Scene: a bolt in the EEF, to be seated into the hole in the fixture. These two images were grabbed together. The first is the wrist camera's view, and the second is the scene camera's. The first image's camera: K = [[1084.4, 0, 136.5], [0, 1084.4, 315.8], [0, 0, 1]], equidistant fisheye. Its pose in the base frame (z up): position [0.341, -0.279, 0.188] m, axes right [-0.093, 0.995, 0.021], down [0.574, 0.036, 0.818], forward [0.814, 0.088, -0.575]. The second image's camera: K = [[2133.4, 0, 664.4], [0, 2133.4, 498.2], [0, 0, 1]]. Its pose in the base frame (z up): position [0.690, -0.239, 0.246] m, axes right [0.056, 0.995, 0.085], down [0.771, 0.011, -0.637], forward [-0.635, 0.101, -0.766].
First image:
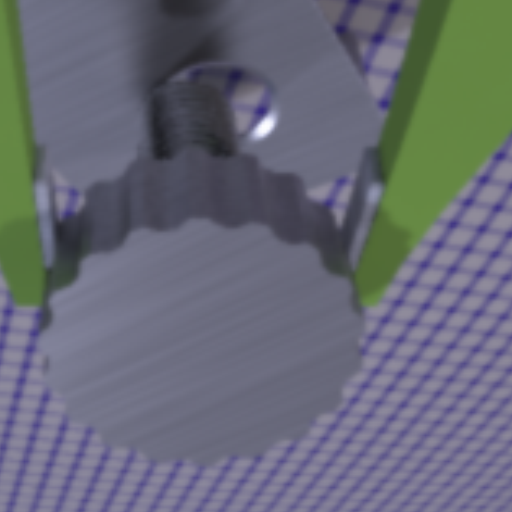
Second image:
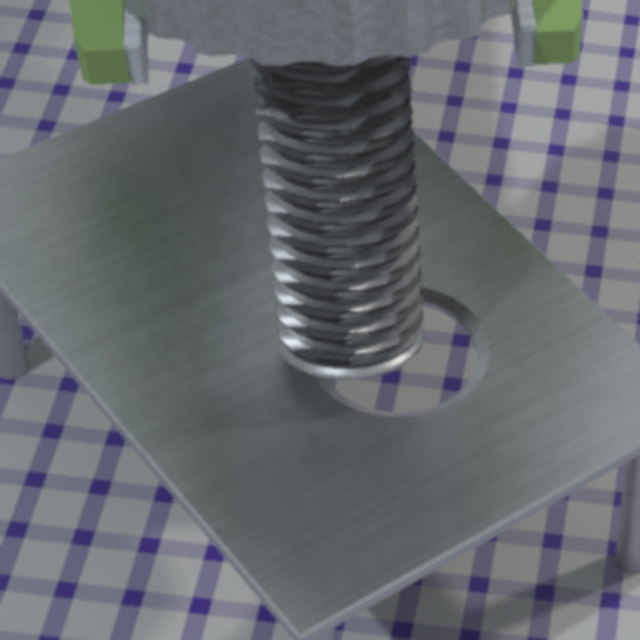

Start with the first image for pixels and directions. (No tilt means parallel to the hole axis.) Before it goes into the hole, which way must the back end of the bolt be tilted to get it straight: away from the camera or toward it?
The back end must be tilted 15° away from the camera.
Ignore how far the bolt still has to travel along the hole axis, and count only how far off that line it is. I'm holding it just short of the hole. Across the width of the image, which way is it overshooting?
To the left.
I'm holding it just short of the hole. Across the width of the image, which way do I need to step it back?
To the right.
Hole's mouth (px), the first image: x=217, y=108
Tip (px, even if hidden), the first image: x=186, y=121
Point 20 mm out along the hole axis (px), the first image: x=225, y=183
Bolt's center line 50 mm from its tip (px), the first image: x=197, y=276
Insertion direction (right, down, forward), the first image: [-0.02, -0.82, 0.57]
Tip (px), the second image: x=351, y=343
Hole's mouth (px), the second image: x=398, y=349
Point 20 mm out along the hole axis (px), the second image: x=397, y=242
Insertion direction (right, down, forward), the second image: [-0.08, 0.64, 0.77]
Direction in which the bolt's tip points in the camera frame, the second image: [-0.02, 0.82, 0.58]
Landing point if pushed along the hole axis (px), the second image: x=352, y=356
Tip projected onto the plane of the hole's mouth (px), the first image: x=185, y=112
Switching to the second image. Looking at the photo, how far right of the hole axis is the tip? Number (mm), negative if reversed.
-6
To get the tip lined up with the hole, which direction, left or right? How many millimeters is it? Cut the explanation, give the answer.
Right, 6 mm
